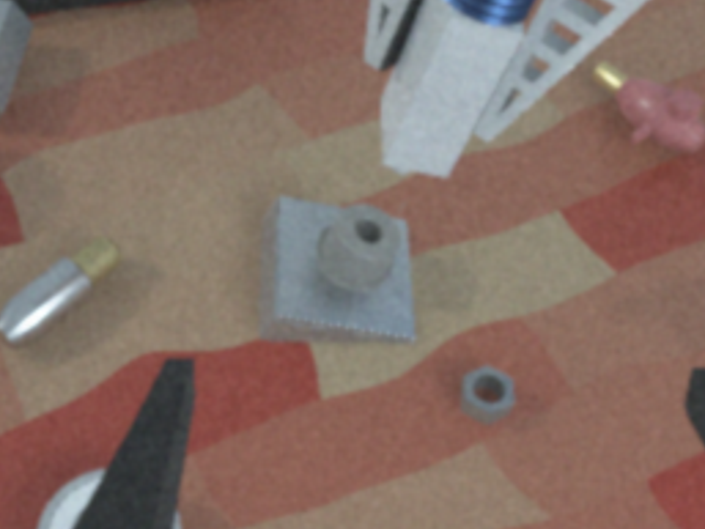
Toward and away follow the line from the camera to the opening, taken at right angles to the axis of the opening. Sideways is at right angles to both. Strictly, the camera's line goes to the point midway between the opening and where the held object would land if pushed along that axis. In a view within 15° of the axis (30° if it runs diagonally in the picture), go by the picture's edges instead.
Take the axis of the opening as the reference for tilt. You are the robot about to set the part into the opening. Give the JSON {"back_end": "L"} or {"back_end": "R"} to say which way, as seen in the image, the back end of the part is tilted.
{"back_end": "L"}
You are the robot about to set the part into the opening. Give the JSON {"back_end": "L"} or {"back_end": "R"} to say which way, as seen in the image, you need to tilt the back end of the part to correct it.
{"back_end": "R"}
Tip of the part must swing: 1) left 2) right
1
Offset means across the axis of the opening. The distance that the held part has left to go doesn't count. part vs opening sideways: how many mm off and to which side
1 mm, left
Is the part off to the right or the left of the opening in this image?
The left
